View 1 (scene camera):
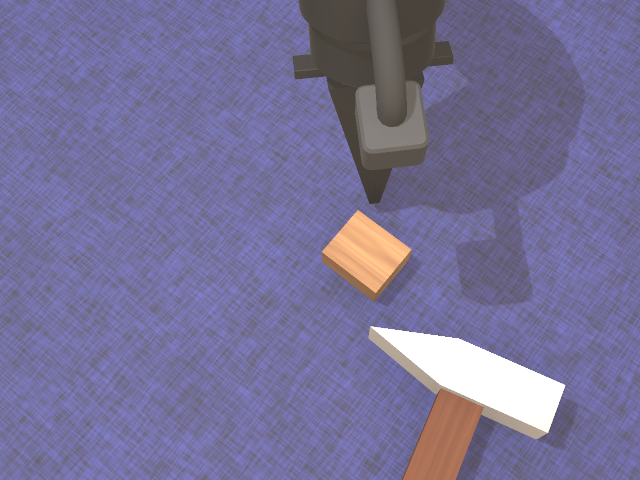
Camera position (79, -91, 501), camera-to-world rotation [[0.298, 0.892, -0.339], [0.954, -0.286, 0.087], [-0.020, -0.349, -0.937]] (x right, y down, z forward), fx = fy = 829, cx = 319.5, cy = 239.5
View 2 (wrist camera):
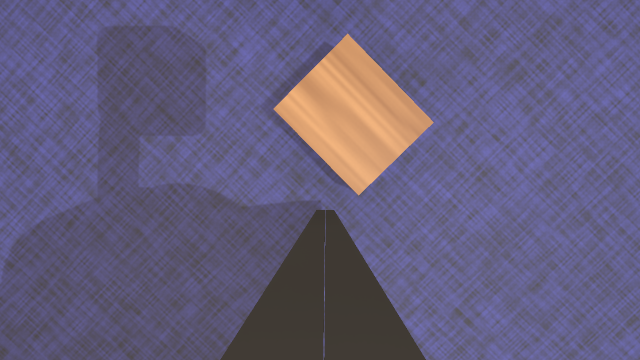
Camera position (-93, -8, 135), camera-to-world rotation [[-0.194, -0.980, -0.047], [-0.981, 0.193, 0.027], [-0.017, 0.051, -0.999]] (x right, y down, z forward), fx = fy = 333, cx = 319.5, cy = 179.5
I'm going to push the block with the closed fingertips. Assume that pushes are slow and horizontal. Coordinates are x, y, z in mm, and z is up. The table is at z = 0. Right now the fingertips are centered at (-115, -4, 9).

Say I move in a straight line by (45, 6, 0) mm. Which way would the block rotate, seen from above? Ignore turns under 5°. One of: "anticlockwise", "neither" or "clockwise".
clockwise
